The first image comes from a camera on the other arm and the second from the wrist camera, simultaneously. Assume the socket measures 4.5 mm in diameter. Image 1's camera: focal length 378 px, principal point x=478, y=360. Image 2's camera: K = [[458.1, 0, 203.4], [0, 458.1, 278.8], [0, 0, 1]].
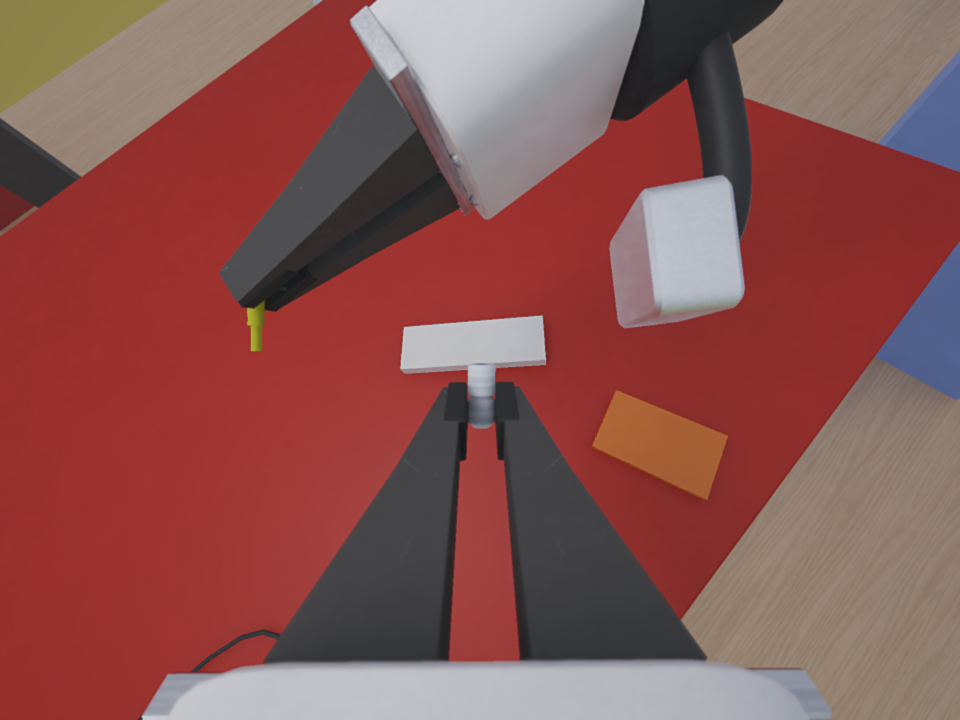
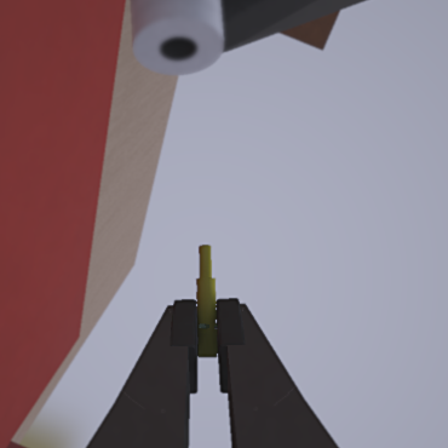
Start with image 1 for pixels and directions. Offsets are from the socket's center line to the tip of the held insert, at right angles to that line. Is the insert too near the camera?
No

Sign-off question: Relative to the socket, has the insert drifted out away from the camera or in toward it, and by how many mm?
Out away from the camera, 38.1 mm

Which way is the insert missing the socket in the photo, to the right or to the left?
It's missing it to the left.

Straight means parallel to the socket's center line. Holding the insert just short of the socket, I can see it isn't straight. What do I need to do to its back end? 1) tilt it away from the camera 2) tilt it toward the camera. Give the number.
2

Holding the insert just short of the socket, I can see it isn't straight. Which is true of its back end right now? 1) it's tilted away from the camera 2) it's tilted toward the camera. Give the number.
1
